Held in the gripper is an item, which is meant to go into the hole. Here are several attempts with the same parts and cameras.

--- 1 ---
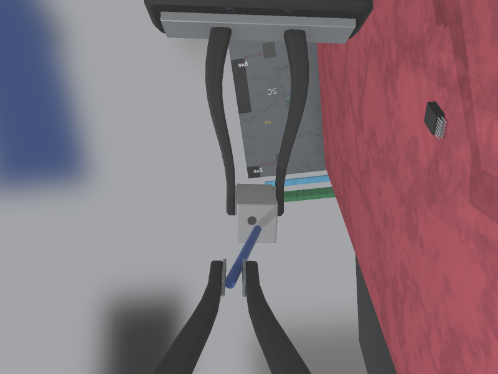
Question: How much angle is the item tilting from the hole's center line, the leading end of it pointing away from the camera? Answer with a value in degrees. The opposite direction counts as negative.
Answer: 3

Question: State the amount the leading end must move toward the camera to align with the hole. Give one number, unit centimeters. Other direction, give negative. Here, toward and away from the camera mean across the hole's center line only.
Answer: 0.3

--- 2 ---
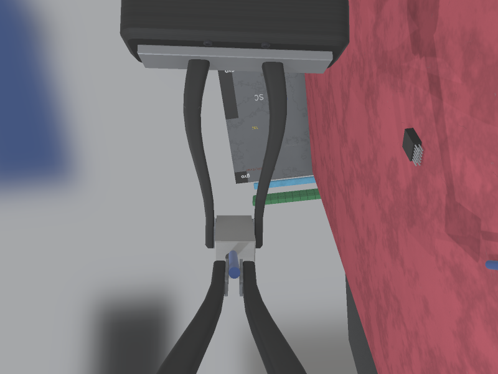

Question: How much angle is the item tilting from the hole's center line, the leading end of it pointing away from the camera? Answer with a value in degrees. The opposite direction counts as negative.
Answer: 20

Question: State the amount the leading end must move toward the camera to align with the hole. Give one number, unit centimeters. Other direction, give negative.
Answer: -0.2

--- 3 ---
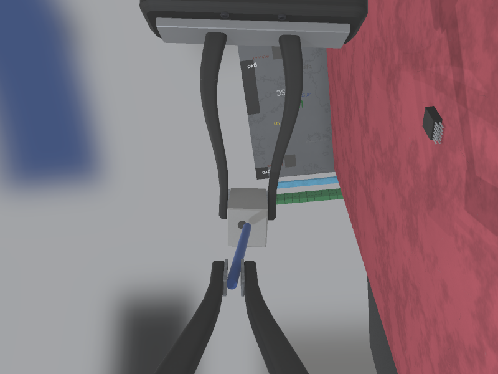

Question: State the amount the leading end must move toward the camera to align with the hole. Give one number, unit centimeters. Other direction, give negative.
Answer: -0.1
